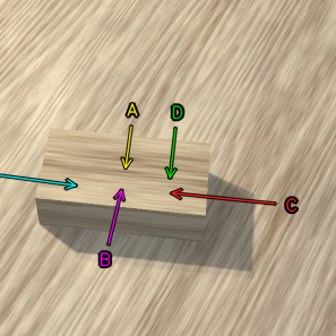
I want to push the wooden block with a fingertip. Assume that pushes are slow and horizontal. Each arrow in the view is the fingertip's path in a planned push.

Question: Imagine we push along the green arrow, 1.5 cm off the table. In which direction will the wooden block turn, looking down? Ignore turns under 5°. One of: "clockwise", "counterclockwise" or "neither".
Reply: clockwise

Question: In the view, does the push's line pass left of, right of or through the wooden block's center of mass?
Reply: Right of it

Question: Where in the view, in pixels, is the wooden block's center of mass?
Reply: (124, 184)

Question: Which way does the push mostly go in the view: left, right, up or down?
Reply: down

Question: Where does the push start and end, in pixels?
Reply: From (175, 128) to (170, 177)
